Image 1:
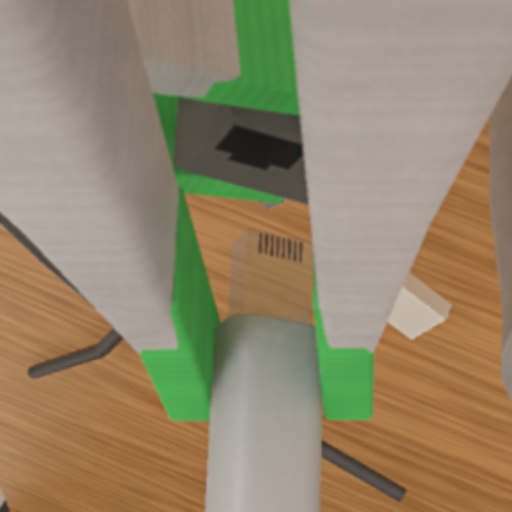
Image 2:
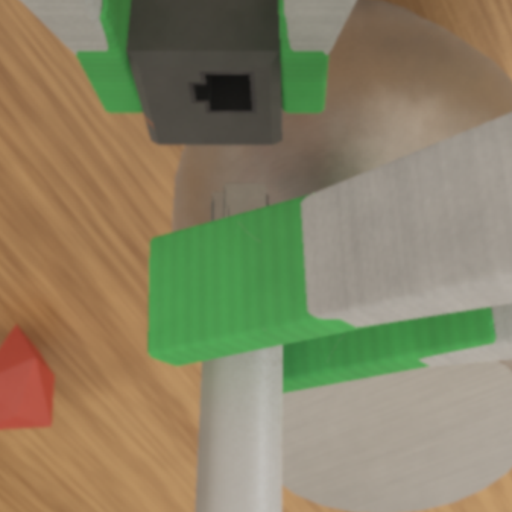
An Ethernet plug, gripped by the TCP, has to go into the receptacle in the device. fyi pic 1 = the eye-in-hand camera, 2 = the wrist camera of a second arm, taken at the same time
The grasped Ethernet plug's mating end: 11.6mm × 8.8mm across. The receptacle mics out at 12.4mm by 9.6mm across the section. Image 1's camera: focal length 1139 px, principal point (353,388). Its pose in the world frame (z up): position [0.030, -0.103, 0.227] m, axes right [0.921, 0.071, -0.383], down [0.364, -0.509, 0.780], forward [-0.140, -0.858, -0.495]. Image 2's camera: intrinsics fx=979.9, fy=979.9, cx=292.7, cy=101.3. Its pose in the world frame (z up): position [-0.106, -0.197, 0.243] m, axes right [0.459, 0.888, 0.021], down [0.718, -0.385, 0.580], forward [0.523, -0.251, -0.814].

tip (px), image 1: (272,242)
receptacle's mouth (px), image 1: (262,147)
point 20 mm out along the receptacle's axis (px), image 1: (256,256)
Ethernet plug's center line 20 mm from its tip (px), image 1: (268,359)
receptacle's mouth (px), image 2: (229,92)
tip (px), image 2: (247,196)
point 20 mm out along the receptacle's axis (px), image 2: (225,201)
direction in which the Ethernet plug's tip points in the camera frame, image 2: [0.00, -0.88, 0.48]
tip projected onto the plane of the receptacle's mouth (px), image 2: (249,96)
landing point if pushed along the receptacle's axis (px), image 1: (277,140)
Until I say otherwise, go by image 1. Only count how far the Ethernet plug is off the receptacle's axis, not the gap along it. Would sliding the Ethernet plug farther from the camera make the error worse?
No
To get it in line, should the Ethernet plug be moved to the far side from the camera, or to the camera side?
To the far side from the camera, 2.7 mm.
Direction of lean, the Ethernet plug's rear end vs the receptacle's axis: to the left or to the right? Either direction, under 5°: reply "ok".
ok
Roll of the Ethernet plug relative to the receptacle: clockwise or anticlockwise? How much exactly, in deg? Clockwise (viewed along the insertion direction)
anticlockwise, 1°
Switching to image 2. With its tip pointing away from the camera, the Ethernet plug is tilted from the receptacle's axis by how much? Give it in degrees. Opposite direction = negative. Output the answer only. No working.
-1
